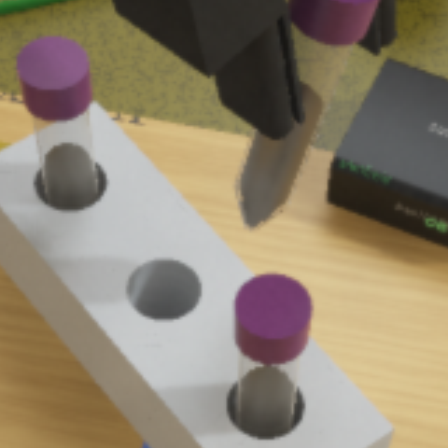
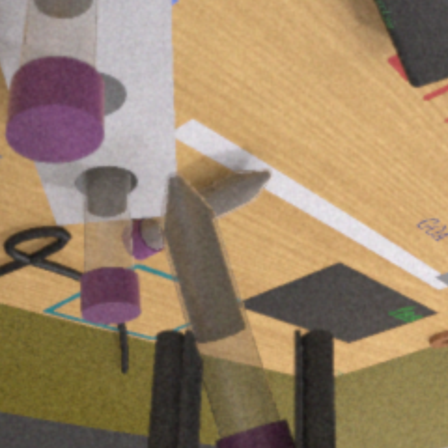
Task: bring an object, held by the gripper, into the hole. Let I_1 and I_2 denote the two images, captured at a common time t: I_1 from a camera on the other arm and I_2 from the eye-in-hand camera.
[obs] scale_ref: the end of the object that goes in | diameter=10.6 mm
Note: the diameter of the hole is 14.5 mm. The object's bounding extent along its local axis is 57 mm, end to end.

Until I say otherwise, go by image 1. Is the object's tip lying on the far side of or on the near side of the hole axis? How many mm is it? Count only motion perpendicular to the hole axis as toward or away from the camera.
4 mm to the far side
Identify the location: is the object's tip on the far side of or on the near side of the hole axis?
far side
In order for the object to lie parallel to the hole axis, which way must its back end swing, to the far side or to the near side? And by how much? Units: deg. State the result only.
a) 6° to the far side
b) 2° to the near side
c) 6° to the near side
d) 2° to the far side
b
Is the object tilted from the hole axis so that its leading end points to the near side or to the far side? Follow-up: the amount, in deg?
2° to the near side
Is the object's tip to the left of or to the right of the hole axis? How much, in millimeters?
16 mm right
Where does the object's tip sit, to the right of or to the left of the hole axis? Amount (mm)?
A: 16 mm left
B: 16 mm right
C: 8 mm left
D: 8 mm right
B
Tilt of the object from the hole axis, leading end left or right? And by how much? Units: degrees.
12° left
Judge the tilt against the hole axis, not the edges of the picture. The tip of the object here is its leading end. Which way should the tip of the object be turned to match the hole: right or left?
Right
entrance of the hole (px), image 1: [164, 289]
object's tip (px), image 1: [250, 226]
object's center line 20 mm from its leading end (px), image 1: [278, 149]
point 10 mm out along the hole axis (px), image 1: [162, 257]
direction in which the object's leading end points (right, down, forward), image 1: [-0.26, 0.45, 0.86]
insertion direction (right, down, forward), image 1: [-0.06, 0.43, 0.90]
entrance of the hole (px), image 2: [88, 96]
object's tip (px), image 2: [173, 175]
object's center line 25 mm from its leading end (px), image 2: [210, 300]
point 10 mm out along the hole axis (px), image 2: [87, 139]
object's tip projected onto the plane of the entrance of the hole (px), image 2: [169, 111]
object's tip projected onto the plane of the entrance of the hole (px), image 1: [248, 275]
